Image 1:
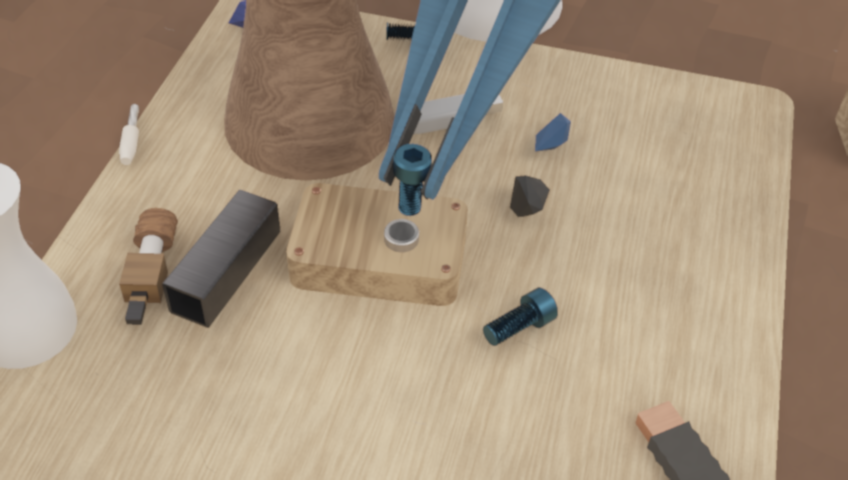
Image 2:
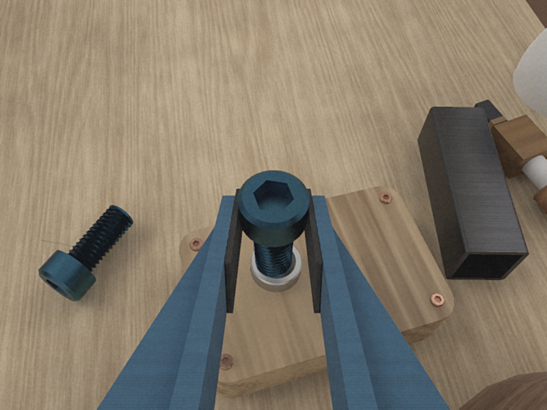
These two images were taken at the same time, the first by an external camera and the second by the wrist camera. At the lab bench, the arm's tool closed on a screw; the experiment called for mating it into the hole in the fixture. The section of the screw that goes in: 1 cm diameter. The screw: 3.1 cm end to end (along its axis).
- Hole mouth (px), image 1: [401, 231]
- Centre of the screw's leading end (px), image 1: [409, 208]
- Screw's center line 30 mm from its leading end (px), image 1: [412, 157]
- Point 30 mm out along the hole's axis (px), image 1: [402, 180]
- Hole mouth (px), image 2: [276, 260]
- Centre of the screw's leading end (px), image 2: [273, 261]
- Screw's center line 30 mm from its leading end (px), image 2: [273, 198]
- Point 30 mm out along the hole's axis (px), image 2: [281, 203]
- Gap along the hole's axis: 10 mm
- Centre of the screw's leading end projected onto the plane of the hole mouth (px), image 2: [272, 277]
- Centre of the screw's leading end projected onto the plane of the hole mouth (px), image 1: [409, 224]
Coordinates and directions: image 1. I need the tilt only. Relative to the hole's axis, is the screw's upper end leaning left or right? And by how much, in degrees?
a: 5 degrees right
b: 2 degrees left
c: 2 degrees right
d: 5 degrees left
c
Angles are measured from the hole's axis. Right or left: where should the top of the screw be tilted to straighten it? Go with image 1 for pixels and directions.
left
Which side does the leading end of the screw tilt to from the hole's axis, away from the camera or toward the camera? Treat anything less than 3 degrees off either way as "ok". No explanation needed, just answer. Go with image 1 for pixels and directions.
ok
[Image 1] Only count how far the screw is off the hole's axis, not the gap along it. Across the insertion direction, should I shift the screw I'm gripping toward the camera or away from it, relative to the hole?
I should shift it toward the camera.
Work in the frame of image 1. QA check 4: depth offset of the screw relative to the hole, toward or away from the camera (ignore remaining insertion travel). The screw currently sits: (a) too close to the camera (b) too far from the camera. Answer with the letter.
b
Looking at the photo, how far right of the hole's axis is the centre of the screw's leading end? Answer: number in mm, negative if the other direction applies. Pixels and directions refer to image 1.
3
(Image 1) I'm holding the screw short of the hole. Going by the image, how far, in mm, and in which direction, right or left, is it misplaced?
3 mm, right
